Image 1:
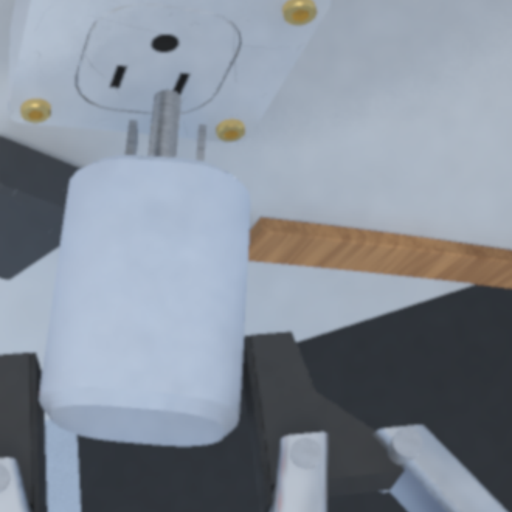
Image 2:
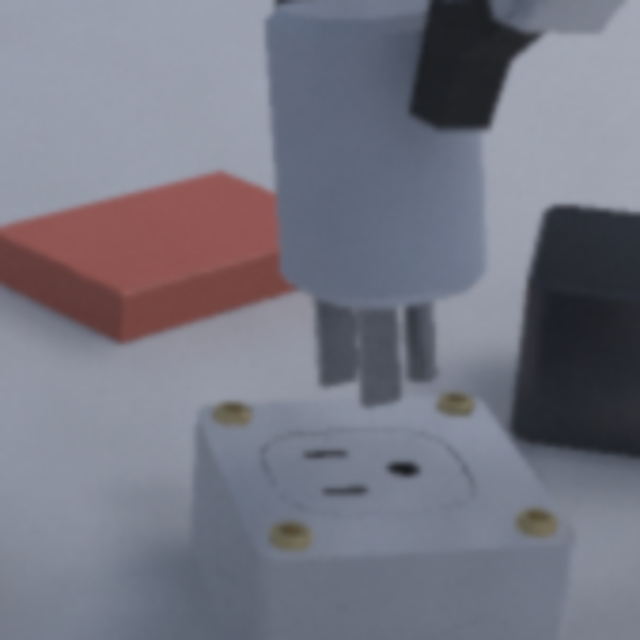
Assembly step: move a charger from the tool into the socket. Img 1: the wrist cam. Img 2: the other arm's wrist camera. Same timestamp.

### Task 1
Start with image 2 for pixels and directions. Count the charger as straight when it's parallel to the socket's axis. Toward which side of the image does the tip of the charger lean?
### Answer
Right
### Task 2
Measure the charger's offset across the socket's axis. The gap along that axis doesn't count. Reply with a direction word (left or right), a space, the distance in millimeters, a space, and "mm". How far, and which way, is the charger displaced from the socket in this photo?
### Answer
right 2.1 mm
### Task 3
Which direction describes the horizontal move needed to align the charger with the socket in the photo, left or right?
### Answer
Left
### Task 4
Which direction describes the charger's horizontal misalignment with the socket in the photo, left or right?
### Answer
Right
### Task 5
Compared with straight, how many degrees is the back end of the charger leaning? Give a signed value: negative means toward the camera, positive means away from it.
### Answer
+6°
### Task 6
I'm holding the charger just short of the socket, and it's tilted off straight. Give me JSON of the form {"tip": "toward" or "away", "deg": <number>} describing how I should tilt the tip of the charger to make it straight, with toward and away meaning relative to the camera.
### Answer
{"tip": "away", "deg": 6}
